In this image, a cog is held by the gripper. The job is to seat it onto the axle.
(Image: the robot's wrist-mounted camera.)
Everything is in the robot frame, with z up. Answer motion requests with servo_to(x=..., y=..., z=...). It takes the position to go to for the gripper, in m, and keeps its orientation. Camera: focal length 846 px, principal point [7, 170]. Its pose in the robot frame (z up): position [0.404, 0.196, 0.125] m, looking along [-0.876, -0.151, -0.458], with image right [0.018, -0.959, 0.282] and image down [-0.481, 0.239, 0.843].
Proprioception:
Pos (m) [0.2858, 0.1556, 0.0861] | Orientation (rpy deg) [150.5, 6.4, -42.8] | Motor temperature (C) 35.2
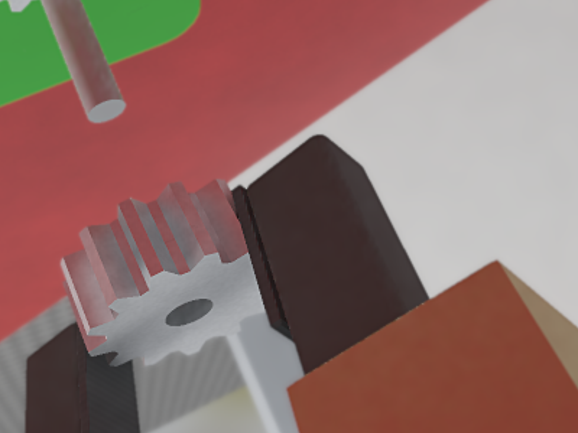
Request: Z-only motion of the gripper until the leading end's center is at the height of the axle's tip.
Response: servo_to(x=0.2858, y=0.1556, z=0.0619)
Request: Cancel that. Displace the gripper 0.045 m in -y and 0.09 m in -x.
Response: servo_to(x=0.1958, y=0.1106, z=0.0861)
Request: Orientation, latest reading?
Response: [150.5, 6.4, -42.8]
